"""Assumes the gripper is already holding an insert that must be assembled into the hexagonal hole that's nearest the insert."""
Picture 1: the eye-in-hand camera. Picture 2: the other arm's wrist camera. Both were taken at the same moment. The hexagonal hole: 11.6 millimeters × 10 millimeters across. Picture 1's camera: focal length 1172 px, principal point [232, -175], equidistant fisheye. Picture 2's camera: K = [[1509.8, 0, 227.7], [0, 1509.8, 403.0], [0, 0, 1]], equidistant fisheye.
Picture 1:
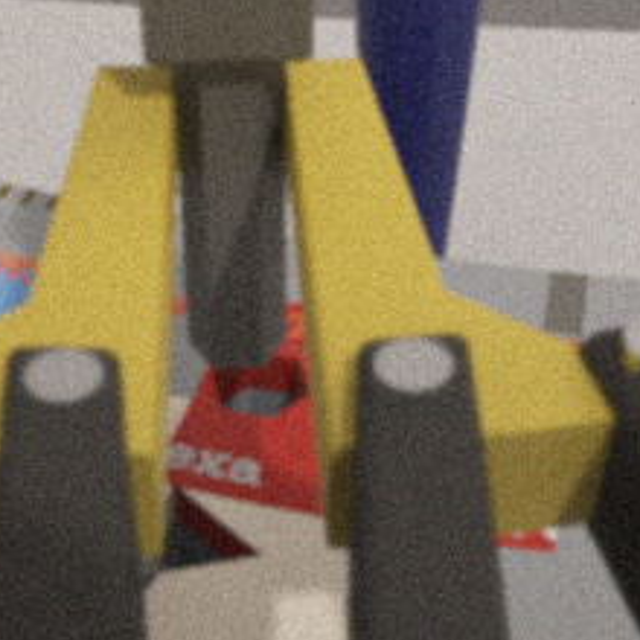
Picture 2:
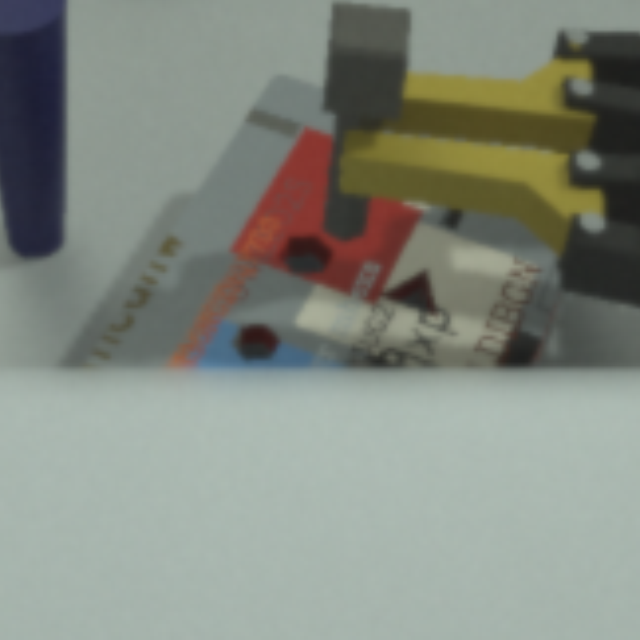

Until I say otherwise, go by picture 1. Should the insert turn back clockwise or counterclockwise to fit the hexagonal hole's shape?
clockwise
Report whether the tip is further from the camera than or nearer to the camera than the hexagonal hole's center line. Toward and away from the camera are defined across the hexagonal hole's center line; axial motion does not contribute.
nearer
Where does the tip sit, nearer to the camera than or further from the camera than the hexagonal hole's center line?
nearer
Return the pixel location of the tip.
[237, 339]
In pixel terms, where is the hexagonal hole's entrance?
[260, 381]
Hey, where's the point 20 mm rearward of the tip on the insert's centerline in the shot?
[232, 182]
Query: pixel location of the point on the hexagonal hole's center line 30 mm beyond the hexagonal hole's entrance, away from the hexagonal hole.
[255, 166]
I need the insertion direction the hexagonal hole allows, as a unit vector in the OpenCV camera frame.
[0.03, 0.96, 0.29]
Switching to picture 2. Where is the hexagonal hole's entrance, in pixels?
[306, 253]
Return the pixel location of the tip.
[344, 224]
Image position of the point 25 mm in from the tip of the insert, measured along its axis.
[356, 136]
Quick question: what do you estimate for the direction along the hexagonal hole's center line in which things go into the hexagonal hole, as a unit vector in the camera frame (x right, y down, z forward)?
[-0.03, 0.57, 0.82]
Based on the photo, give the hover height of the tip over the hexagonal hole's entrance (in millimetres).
12.9
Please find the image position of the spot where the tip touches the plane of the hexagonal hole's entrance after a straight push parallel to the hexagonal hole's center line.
[338, 265]
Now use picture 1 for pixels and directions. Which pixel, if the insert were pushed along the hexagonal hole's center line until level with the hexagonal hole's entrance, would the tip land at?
[240, 425]
